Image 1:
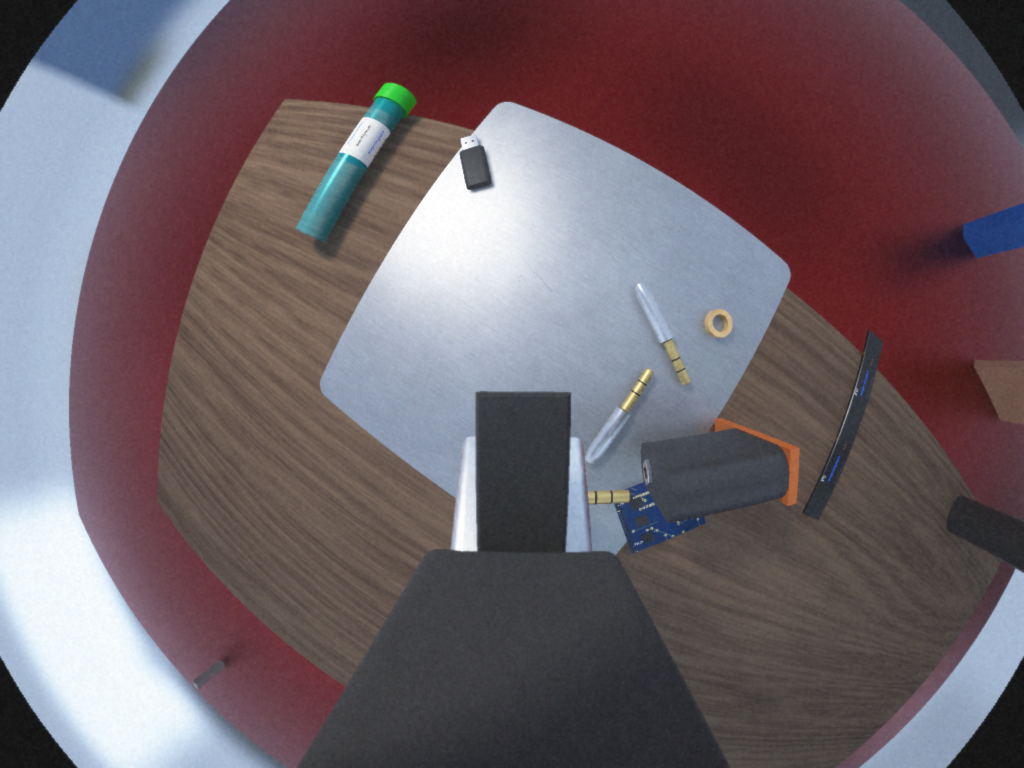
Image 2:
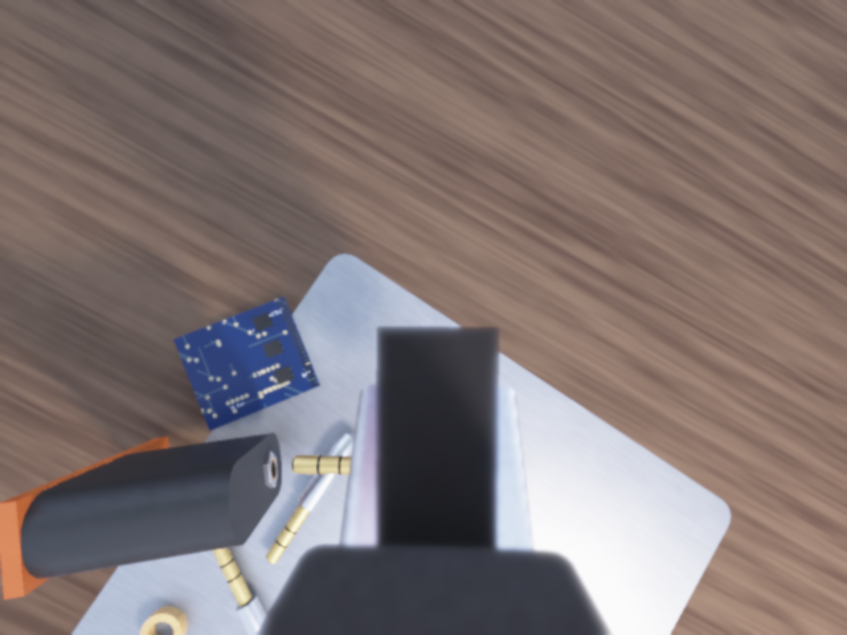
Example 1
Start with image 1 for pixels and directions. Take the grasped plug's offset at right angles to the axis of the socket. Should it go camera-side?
No.

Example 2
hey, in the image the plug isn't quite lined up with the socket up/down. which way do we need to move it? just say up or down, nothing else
up

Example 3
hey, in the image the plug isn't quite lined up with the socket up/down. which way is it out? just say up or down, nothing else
down

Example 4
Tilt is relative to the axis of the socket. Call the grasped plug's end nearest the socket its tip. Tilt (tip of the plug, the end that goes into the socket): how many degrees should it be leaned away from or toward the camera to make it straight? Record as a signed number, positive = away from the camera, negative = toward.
-9°

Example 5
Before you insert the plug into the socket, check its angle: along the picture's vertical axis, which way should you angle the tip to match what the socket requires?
Up

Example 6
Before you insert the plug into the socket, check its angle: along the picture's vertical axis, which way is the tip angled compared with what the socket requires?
Down

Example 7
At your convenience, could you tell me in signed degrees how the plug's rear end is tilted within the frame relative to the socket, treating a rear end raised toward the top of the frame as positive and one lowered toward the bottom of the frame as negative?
+5°
